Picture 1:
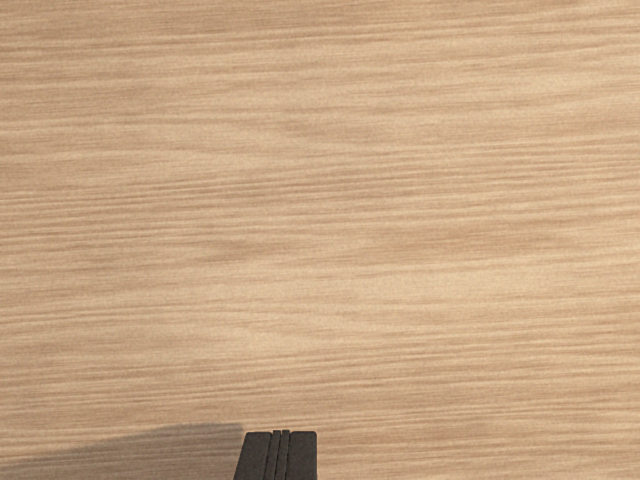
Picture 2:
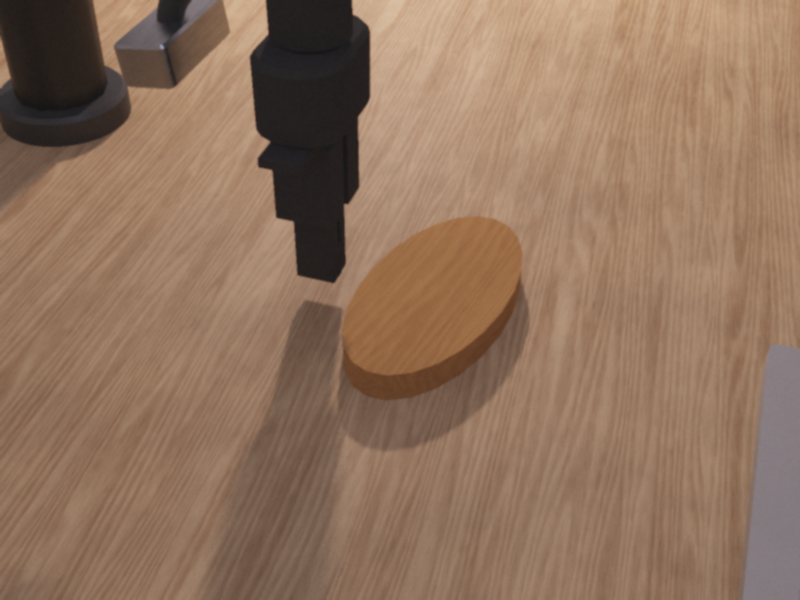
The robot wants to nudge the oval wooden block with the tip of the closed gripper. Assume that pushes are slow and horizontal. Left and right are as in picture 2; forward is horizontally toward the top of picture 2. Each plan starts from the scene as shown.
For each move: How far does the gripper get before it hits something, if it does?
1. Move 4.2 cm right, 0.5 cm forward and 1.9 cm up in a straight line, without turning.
All the way
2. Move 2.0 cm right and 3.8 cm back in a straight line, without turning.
About 2.1 cm
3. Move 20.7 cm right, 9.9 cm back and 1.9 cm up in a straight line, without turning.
About 1.6 cm
